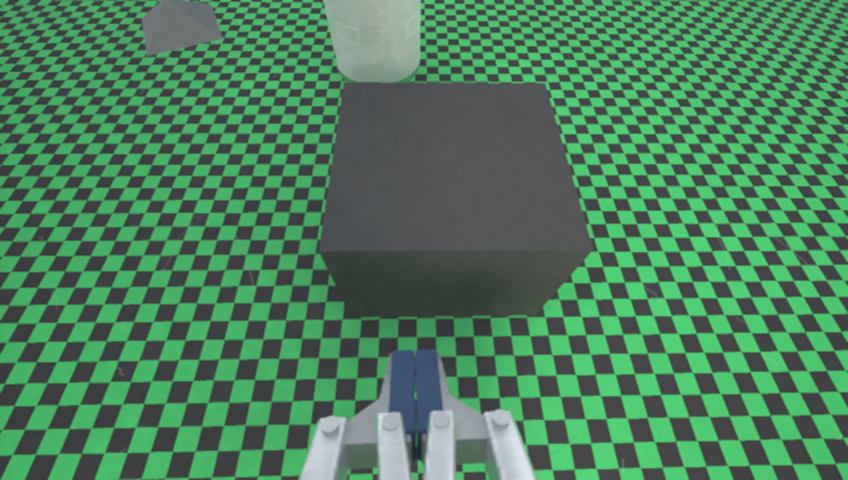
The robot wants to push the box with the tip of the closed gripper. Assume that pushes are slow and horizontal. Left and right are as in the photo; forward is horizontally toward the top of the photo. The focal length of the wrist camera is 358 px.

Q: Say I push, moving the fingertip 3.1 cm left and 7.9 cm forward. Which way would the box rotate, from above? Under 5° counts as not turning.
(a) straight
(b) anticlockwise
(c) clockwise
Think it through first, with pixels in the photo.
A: The push goes from [414, 363] to [347, 178].
In the photo, it goes mostly up.
The center of mass is at [444, 204]. Projected to the push's height, it's at [447, 179].
The push's line passes left of the center of mass.
Pushing up, left of the center of mass, turns it clockwise.
Answer: c
